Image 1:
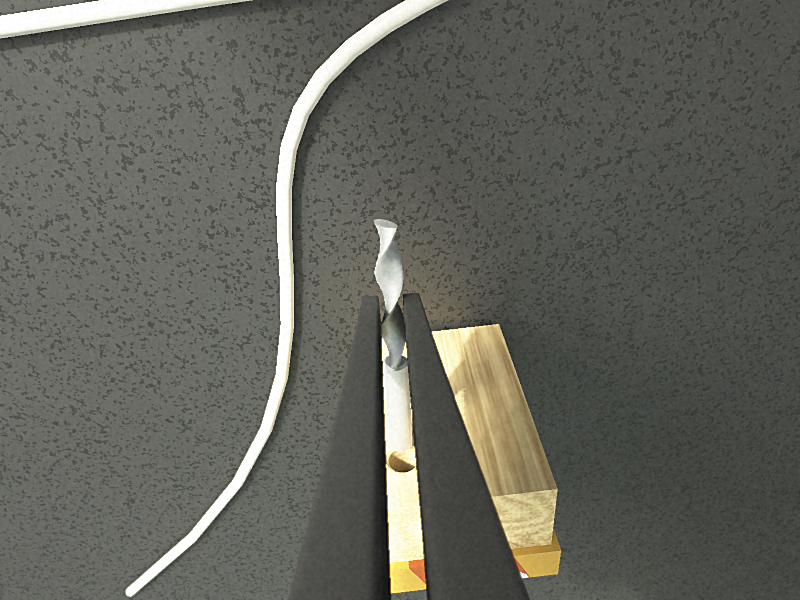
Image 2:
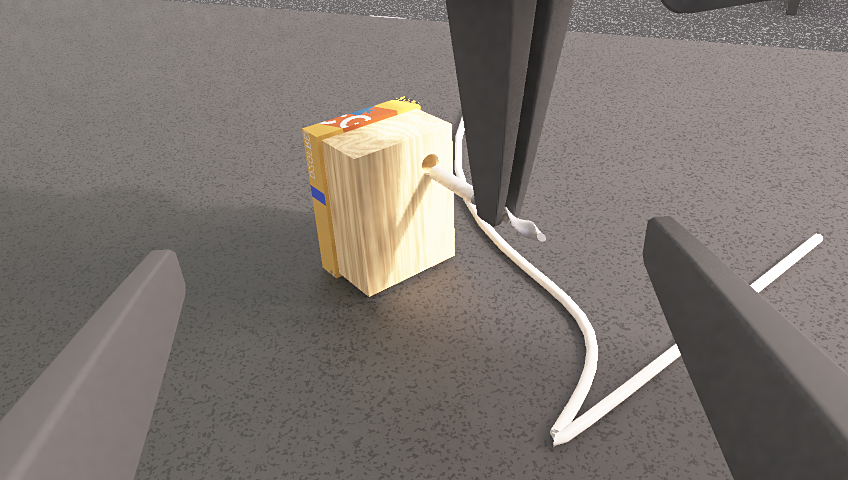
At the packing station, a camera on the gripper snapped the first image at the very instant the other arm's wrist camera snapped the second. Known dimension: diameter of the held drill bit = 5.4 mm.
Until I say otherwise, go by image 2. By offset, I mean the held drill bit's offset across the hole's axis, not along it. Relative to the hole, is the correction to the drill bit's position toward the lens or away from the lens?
Toward the lens
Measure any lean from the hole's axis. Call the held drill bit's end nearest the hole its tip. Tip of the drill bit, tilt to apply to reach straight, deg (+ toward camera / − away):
2°
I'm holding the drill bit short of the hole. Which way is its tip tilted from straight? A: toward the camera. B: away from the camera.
B
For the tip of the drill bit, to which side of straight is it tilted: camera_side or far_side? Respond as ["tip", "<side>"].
["tip", "far_side"]
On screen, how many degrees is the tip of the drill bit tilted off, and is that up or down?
2°, up
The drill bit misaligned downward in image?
Yes
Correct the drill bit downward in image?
No
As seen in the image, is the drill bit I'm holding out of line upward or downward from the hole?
downward
